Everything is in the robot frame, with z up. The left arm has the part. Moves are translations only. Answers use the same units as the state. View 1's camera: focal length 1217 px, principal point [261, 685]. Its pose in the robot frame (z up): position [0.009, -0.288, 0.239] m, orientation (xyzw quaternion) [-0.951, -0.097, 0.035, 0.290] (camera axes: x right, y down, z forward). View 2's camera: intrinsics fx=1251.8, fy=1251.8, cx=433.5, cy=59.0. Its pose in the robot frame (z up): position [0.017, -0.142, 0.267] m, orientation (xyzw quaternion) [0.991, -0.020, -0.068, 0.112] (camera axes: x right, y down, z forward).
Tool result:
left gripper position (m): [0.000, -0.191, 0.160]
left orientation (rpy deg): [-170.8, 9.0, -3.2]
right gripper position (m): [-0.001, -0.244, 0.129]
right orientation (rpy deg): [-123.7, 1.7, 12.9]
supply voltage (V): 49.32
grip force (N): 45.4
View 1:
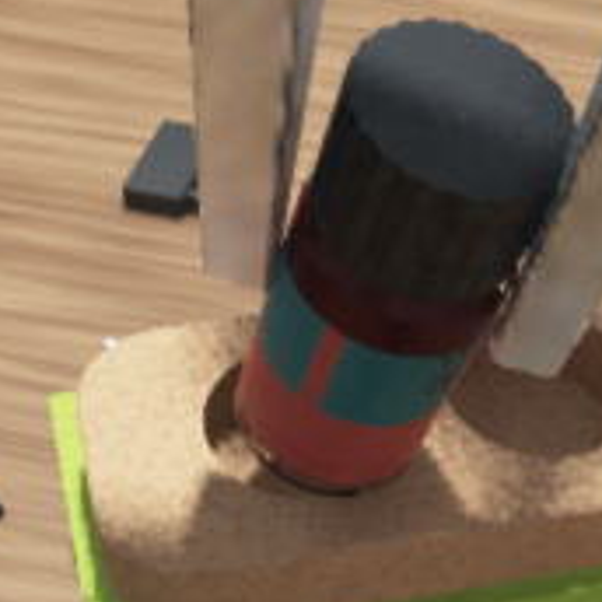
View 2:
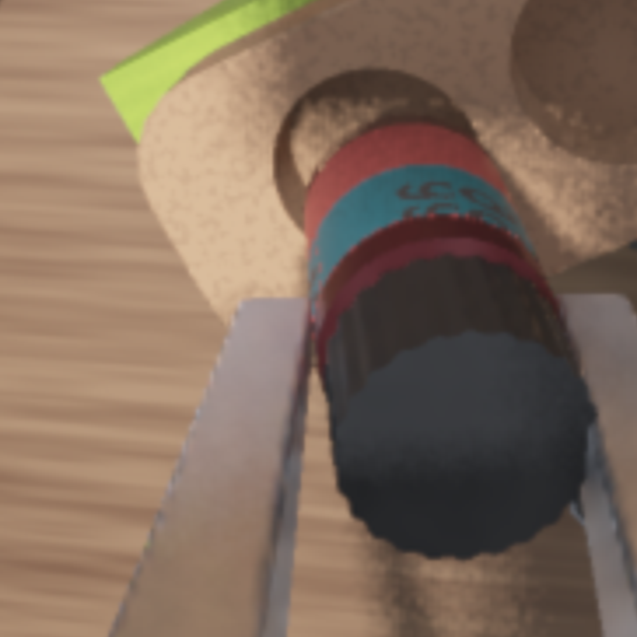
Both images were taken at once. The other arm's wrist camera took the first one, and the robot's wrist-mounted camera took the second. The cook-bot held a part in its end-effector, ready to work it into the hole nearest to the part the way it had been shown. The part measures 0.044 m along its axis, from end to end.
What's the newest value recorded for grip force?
45.4 N

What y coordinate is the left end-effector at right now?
-0.191
